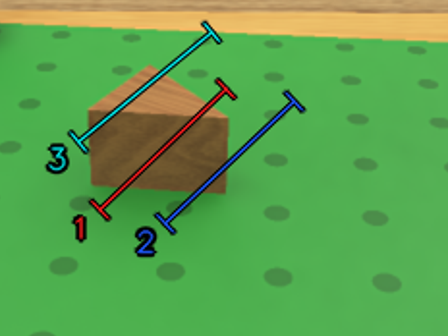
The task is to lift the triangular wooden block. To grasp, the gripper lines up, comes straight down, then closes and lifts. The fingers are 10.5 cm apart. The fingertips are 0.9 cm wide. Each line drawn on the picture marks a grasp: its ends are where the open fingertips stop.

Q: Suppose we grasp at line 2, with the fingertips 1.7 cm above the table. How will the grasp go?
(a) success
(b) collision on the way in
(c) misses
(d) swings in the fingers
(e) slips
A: e
